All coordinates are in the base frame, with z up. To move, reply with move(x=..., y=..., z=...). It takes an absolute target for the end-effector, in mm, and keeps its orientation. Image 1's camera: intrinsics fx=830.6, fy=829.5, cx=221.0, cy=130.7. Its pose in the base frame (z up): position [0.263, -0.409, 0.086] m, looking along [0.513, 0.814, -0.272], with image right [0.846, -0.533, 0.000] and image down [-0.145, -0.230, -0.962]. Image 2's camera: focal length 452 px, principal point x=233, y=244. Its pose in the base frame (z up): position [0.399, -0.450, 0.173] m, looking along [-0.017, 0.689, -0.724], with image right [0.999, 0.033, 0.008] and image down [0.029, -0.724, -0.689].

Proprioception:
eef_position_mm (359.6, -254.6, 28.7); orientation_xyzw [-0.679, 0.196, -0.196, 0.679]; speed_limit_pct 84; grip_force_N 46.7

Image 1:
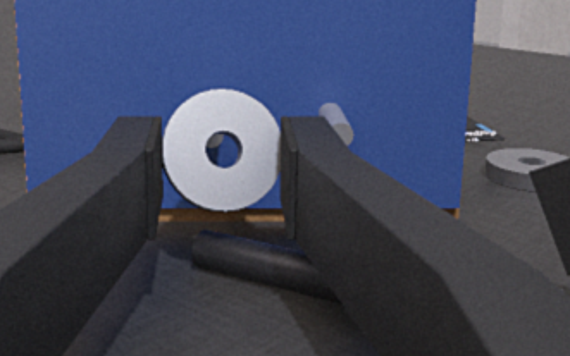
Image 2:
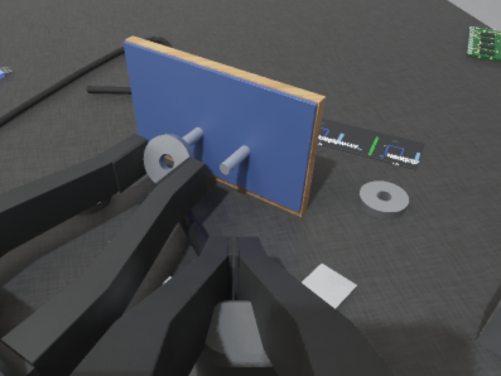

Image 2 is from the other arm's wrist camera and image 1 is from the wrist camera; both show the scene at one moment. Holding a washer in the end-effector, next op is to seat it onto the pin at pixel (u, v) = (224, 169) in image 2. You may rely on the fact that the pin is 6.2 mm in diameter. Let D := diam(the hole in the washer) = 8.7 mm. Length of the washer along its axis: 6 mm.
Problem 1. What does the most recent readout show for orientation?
[-0.679, 0.196, -0.196, 0.679]

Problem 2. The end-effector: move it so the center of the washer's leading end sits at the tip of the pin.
move(x=388.1, y=-263.7, z=30.7)

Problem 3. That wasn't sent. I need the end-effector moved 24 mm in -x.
move(x=335.6, y=-254.6, z=28.7)
